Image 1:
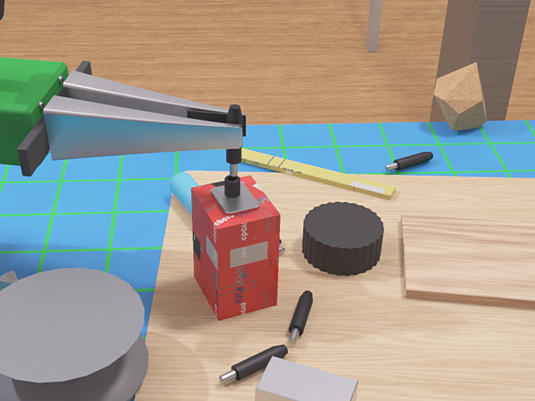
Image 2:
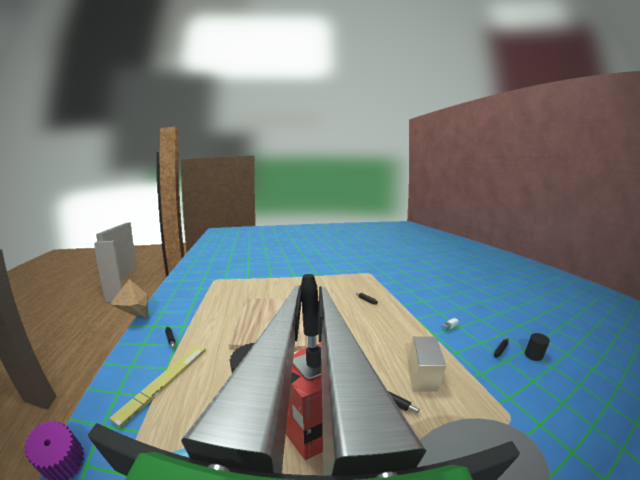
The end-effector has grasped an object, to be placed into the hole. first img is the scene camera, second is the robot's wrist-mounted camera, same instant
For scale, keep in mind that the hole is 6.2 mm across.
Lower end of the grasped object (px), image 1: (233, 175)
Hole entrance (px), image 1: (232, 178)
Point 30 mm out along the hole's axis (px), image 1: (232, 138)
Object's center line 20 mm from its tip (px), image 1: (234, 148)
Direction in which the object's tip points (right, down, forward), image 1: [-0.04, 0.85, 0.52]
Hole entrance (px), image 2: (314, 349)
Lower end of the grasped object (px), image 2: (312, 346)
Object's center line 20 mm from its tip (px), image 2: (310, 320)
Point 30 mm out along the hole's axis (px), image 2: (314, 309)
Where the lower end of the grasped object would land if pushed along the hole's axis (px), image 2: (312, 348)
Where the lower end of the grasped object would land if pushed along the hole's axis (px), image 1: (233, 177)
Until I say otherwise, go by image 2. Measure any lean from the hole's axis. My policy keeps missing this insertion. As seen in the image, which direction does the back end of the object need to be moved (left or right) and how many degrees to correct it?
Right, 3 degrees
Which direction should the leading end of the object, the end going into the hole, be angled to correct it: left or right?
left
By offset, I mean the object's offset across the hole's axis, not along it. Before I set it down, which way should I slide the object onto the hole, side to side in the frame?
Right
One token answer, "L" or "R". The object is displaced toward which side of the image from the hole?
L
